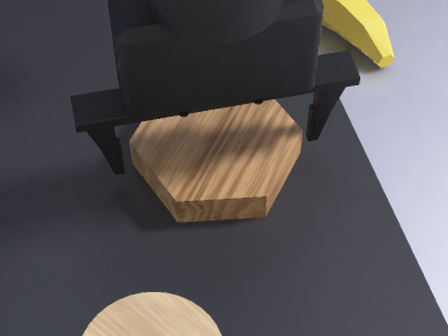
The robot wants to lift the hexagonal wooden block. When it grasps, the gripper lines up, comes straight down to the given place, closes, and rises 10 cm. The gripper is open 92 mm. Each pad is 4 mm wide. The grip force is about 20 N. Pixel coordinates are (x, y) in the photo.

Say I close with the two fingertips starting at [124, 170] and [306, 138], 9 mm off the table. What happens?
It's held firmly, and lifts cleanly.
